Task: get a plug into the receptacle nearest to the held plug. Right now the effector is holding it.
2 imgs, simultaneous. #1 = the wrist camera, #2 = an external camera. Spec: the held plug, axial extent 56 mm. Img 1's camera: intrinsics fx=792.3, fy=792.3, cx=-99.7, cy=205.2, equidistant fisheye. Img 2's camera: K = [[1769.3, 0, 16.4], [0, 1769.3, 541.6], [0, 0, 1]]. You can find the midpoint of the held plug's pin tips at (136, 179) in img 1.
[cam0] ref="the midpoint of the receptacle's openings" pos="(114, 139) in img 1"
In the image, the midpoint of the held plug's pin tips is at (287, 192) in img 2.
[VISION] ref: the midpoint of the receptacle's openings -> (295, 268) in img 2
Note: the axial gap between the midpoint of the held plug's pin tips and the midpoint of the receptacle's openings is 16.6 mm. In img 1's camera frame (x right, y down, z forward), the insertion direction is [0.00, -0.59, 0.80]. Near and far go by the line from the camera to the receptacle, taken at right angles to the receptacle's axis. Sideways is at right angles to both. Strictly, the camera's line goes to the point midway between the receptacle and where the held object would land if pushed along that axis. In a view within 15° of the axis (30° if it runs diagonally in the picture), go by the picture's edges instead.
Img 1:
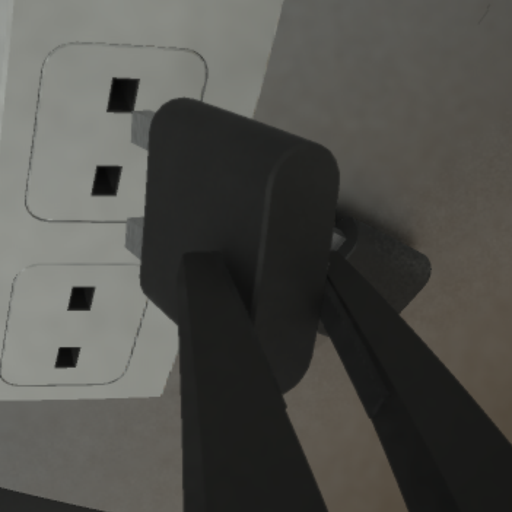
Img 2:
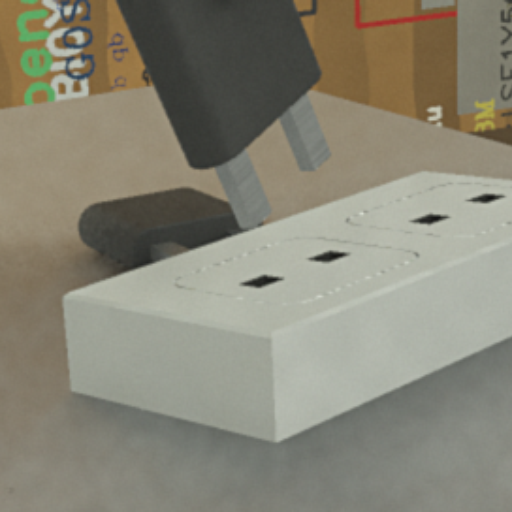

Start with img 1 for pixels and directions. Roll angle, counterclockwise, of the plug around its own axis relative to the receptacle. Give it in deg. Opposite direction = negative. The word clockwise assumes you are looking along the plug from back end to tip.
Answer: 1

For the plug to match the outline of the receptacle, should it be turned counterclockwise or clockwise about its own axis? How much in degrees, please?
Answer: 1 deg clockwise

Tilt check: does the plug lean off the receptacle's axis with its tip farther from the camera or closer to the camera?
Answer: Farther

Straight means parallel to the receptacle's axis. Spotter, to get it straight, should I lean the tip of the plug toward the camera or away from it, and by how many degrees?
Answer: Toward the camera, 14°
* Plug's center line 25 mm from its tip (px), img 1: (194, 215)
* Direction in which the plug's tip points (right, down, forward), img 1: [-0.14, -0.28, 0.95]
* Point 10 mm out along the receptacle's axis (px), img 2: (294, 222)
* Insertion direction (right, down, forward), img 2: [0.10, 0.91, 0.39]
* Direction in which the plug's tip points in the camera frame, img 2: [0.43, 0.77, 0.47]
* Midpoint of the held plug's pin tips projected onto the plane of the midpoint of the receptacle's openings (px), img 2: (290, 269)
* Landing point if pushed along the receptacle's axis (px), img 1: (118, 136)

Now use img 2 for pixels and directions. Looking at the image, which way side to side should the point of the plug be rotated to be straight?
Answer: Left

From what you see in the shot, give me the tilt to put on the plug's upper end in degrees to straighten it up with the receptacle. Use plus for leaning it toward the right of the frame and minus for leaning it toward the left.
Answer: 19°
